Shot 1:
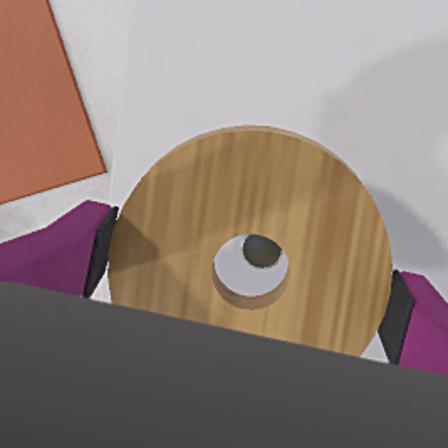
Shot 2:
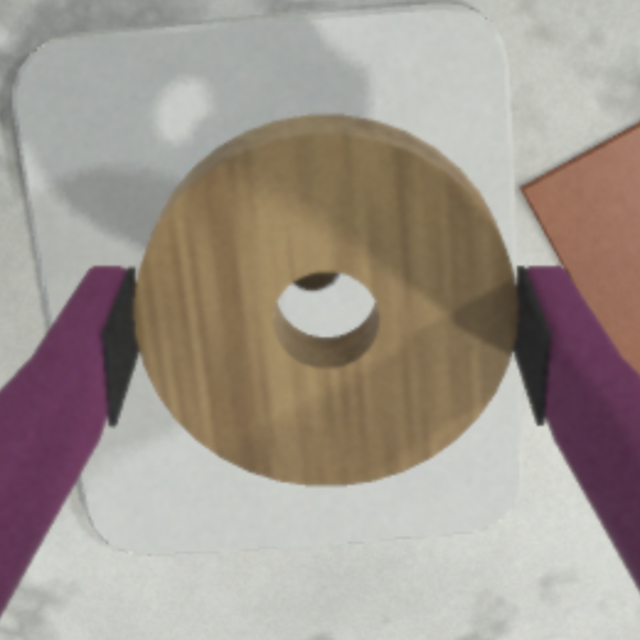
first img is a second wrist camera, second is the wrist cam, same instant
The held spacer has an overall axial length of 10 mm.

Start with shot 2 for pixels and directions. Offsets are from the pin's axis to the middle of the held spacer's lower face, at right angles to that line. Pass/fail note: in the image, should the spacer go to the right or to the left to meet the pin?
To the left
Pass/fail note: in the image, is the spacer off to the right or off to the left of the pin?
Off to the right
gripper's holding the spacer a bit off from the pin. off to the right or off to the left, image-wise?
to the right
